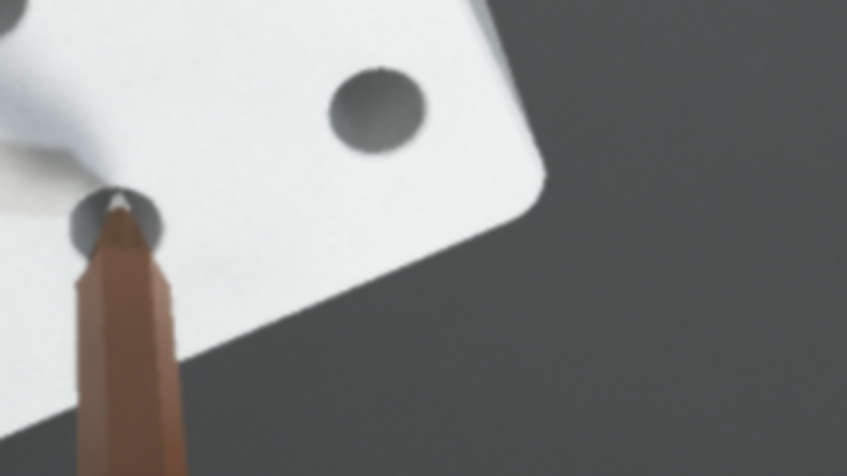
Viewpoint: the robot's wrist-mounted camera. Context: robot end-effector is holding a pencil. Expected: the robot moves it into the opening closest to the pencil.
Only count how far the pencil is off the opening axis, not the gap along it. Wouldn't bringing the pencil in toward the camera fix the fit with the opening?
No
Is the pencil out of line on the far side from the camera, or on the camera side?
On the camera side, 4.8 mm.
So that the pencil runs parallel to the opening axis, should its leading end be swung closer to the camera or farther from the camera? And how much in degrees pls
closer, 1 deg
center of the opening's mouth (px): [115, 229]
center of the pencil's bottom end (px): [118, 198]
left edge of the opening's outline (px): [67, 231]
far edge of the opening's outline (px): [117, 269]
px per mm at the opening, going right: 9.2
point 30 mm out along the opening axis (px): [122, 391]
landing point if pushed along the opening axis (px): [118, 191]
